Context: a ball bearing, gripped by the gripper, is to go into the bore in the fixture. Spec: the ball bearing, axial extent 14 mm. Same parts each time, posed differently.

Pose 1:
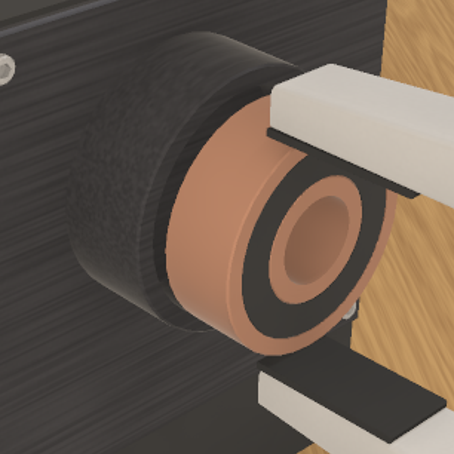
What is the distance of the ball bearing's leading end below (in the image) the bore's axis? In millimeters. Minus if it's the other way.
+0.3
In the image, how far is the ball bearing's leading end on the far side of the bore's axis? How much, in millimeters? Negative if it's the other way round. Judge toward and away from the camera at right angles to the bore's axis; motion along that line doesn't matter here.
0.0
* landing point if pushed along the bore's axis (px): (243, 202)

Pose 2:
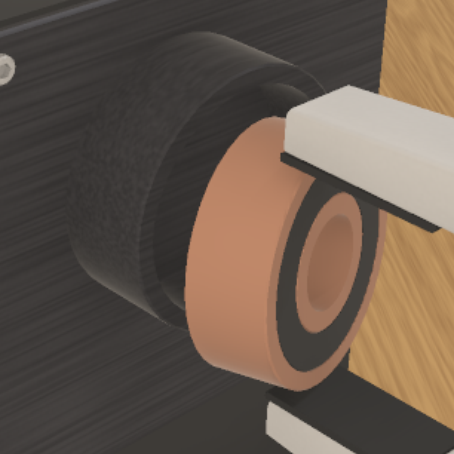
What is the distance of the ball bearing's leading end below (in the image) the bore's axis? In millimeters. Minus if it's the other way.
+5.3
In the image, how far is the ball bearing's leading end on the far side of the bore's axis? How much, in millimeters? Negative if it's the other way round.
-7.4
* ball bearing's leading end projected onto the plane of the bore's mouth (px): (205, 217)

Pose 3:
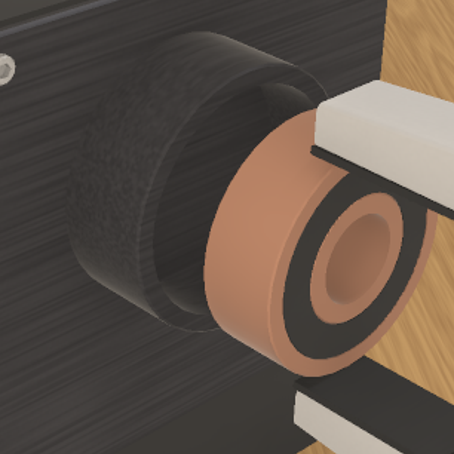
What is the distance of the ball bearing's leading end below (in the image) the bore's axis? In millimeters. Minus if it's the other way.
0.0
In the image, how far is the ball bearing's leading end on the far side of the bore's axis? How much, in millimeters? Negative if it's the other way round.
0.0
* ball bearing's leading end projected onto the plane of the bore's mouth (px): (244, 201)

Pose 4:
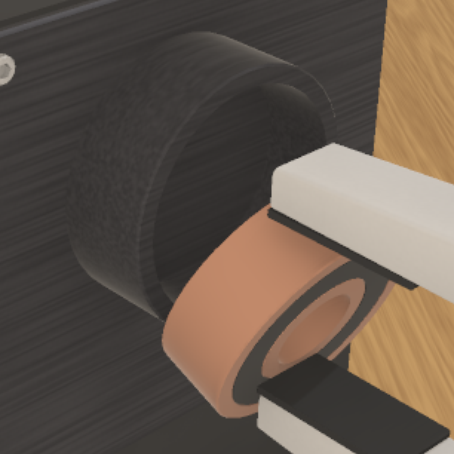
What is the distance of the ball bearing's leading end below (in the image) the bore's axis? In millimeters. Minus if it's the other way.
+9.1
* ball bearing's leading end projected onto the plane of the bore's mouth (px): (224, 252)
